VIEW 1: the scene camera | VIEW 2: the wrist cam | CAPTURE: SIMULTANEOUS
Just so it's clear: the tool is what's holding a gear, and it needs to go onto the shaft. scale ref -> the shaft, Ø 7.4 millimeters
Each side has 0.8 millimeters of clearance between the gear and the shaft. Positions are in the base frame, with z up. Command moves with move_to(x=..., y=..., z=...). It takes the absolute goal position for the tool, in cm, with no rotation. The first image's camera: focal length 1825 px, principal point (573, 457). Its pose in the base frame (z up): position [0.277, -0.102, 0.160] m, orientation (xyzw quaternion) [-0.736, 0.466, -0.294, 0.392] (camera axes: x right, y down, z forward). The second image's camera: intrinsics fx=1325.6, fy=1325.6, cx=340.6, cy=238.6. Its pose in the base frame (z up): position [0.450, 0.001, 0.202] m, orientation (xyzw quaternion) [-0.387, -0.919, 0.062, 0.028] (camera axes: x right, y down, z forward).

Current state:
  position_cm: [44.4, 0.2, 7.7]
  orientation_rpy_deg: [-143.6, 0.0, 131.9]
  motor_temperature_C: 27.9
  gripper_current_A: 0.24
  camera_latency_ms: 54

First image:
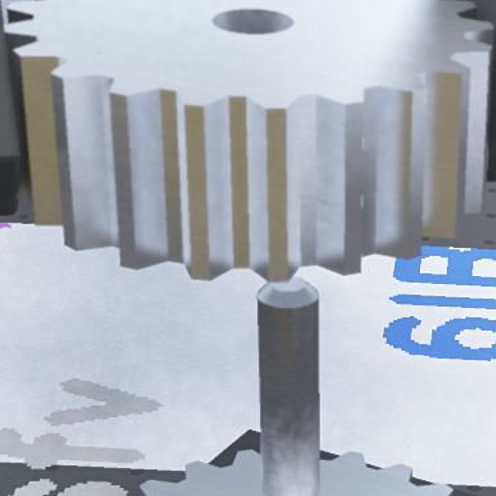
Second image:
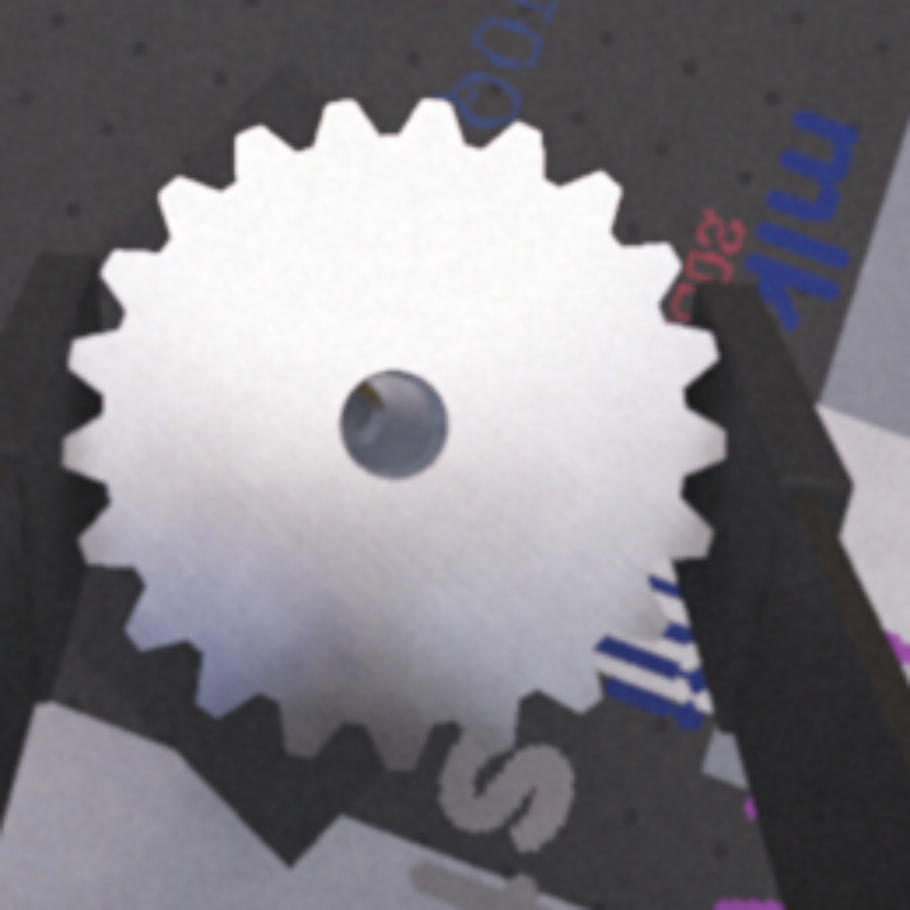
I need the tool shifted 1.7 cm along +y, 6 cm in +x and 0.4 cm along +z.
move_to(x=50.4, y=1.9, z=8.1)

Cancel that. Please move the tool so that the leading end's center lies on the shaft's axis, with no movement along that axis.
move_to(x=44.6, y=-0.1, z=7.7)
